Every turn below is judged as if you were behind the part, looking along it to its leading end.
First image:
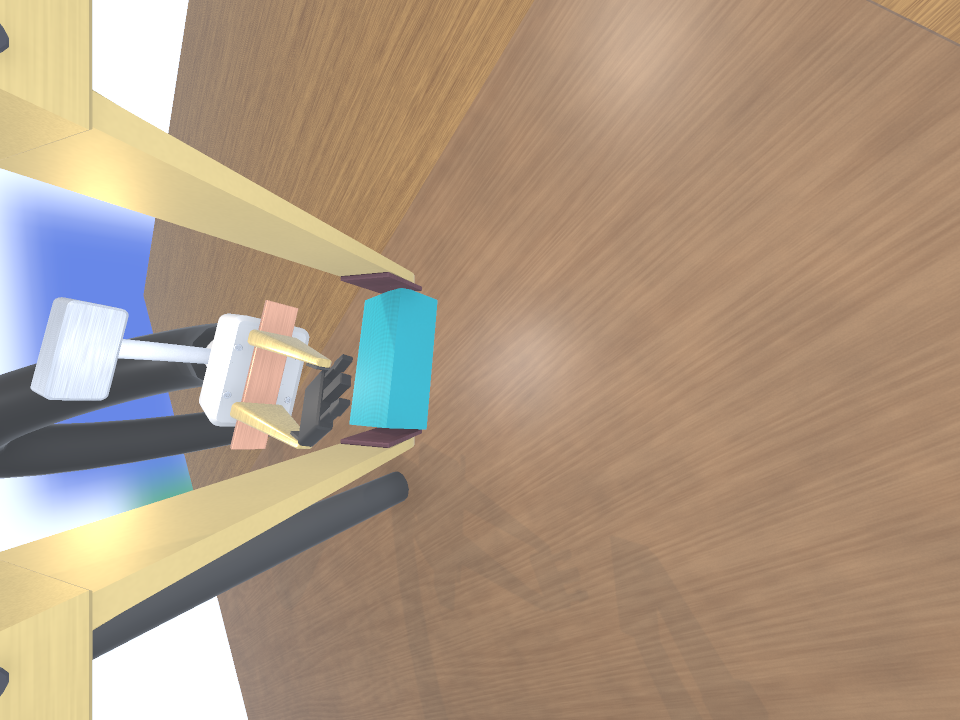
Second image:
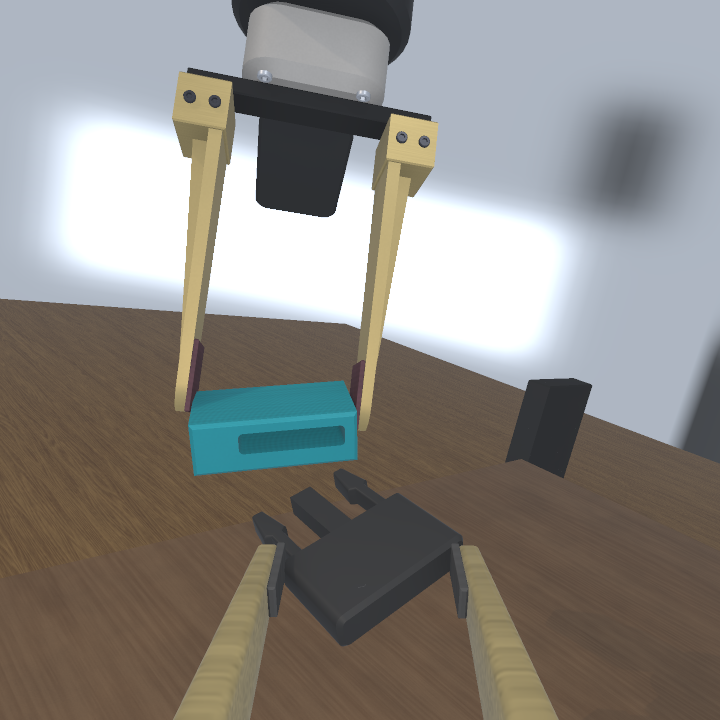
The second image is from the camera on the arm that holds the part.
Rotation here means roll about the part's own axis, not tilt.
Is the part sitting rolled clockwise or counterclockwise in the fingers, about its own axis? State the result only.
counterclockwise
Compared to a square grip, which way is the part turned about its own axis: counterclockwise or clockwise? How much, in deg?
counterclockwise, 9 deg
